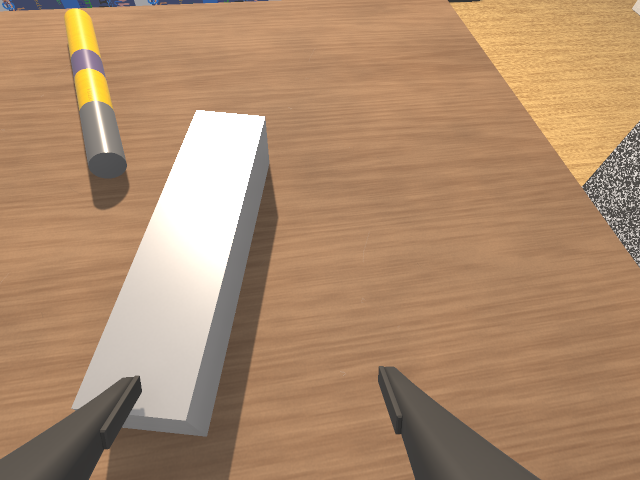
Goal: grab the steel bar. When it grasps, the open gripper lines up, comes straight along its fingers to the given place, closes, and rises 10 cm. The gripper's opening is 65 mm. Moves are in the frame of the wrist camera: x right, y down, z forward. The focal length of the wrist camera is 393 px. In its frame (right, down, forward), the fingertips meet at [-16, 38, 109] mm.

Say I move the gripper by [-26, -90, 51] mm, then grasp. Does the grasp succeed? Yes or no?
No

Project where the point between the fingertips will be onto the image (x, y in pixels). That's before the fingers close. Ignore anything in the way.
[215, 113]

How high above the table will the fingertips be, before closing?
41 mm

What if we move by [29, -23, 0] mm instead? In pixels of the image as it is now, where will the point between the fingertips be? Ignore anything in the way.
[366, 295]

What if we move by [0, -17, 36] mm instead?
[277, 298]
